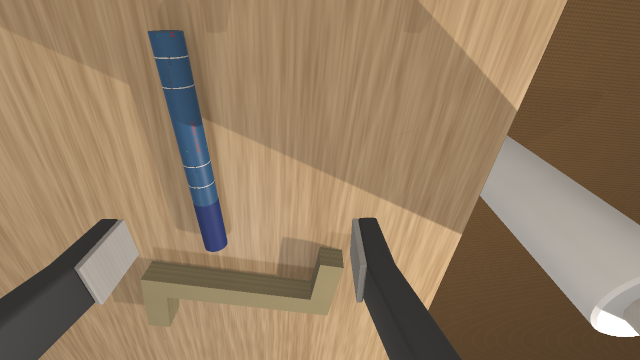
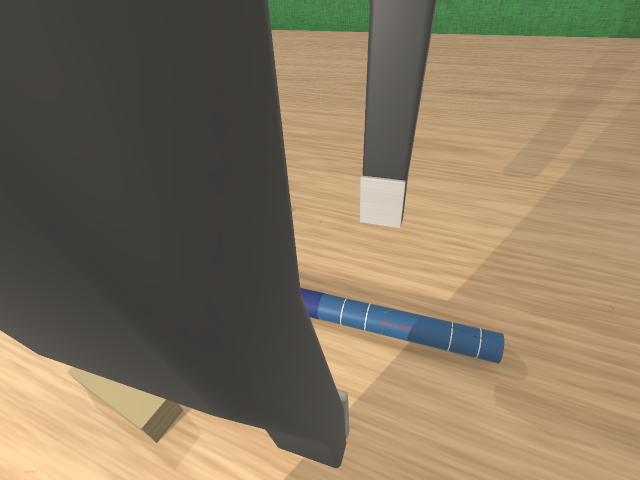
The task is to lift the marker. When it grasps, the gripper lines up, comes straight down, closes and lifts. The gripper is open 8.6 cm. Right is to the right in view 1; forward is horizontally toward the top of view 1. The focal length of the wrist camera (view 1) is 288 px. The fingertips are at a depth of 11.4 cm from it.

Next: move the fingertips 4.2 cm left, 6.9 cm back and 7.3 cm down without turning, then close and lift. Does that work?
Yes.

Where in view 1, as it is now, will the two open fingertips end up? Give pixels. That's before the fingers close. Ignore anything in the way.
[160, 240] and [278, 239]

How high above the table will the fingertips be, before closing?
0.8 cm

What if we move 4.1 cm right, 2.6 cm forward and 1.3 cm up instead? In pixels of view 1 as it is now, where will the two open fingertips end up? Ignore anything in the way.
[215, 200] and [491, 199]

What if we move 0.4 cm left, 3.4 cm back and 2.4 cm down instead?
[171, 254] and [335, 254]
